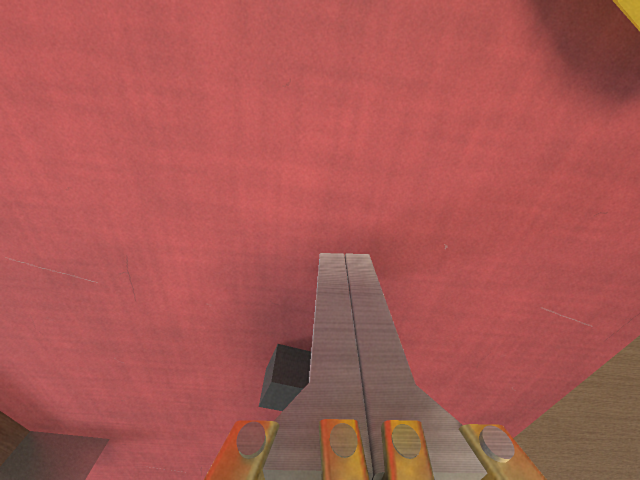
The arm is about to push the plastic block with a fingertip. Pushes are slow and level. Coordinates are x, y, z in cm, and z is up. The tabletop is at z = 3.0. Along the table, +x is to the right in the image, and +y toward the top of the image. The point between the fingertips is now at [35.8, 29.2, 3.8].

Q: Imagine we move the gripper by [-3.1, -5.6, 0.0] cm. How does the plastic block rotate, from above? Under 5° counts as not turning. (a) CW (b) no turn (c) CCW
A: c

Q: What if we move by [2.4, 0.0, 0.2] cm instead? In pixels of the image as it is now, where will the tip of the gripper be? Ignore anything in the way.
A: [404, 281]
